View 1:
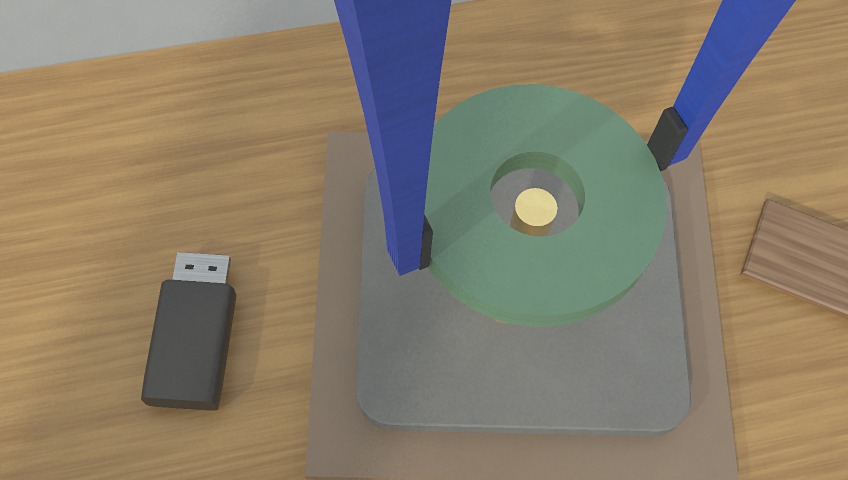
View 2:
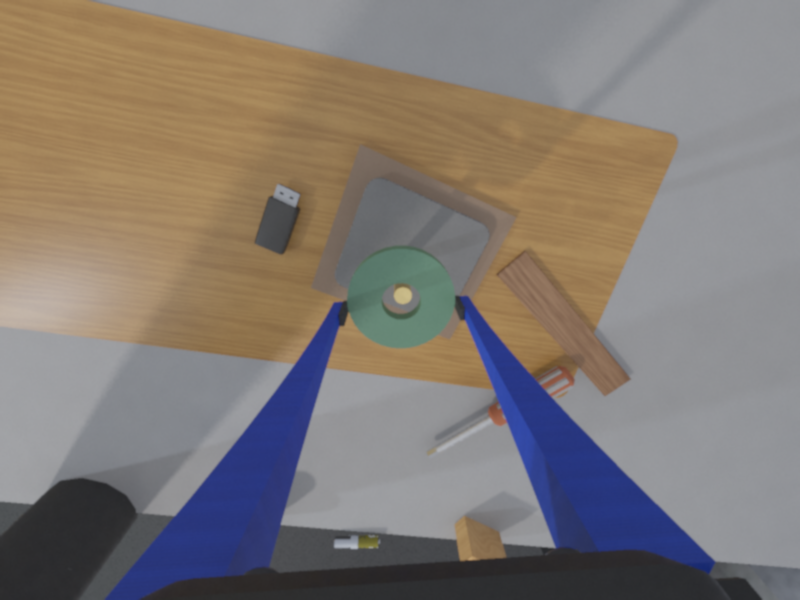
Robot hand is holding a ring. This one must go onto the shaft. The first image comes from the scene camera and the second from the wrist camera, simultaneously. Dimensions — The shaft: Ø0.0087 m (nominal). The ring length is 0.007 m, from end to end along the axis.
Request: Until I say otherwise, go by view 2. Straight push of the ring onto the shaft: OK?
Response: Yes. It's lined up and straight, so slide it straight on.
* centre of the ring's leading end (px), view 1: (532, 208)
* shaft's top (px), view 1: (536, 206)
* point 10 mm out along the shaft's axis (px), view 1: (543, 184)
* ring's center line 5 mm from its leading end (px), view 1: (536, 197)
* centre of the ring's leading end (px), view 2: (401, 296)
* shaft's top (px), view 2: (402, 295)
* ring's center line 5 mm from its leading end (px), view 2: (401, 300)
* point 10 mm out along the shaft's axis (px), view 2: (403, 303)
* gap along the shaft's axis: 0.2 mm
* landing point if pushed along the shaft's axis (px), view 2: (401, 296)
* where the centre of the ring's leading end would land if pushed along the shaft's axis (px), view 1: (532, 209)
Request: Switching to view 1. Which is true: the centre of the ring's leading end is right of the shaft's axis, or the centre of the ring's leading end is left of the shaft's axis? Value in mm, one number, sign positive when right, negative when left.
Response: -0.5
